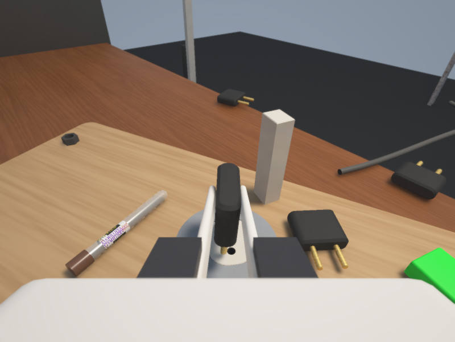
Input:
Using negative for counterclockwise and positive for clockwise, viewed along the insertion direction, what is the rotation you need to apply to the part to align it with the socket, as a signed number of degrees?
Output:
-8°
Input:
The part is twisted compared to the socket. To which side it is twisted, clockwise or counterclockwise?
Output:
Clockwise
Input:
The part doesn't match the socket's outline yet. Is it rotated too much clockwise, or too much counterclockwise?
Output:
It's rotated too much clockwise.
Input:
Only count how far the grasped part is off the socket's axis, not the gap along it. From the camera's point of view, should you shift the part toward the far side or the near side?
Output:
The far side
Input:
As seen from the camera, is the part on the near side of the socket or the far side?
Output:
near
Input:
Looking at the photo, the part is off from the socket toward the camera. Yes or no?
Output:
Yes
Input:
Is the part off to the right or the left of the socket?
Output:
It's off to the left.
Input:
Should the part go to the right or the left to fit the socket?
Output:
It should go to the right.
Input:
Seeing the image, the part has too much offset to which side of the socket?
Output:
The left
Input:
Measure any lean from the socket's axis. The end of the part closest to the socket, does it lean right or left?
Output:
It leans left.
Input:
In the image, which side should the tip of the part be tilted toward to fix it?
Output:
Right
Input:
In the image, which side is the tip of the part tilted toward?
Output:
Left
